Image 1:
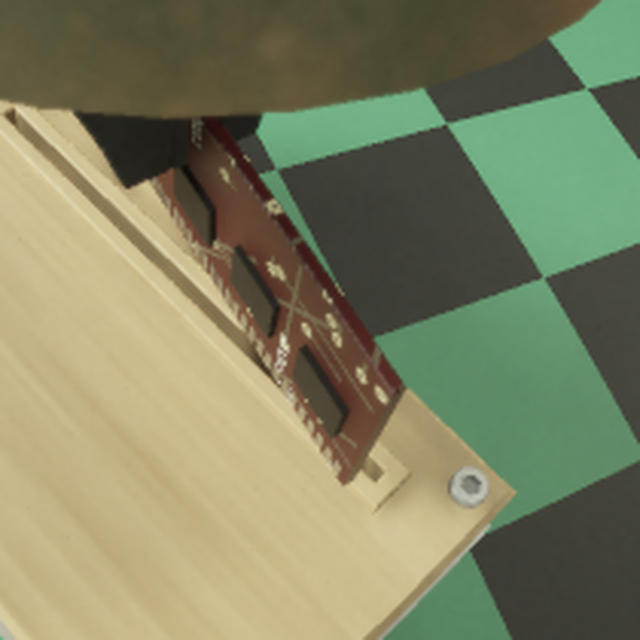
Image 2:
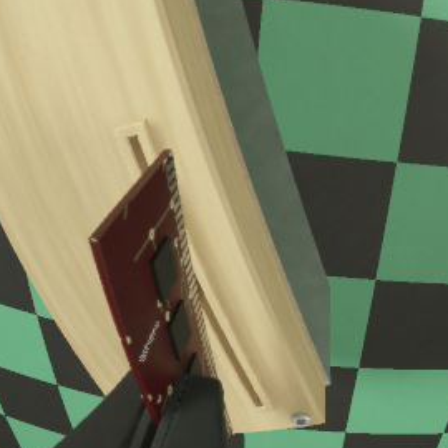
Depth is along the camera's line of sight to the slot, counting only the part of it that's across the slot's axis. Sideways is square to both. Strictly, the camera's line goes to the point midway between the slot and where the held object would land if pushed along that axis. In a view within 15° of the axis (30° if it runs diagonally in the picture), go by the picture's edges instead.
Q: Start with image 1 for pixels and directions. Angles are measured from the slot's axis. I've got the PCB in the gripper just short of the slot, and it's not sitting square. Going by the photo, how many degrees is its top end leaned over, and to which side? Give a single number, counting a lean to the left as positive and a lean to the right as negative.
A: 2°
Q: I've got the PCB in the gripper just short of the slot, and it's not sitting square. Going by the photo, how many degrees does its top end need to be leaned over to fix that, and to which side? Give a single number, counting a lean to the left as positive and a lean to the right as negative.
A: -2°
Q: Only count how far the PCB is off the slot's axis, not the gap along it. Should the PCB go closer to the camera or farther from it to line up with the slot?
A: Closer
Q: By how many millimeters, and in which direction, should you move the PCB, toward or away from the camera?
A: 2 mm toward the camera
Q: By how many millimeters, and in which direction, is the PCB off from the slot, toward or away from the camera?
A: 2 mm away from the camera
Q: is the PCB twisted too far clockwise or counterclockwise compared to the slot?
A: clockwise
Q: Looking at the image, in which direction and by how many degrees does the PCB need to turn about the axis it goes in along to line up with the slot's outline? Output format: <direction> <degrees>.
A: counterclockwise 13
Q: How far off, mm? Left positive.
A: -1 mm
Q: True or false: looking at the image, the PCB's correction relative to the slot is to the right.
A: False
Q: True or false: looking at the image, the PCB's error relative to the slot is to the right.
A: True
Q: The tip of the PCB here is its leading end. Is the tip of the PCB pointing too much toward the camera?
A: No
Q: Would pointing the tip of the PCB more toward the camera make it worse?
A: No
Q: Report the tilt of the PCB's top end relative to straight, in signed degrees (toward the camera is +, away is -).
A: +2°
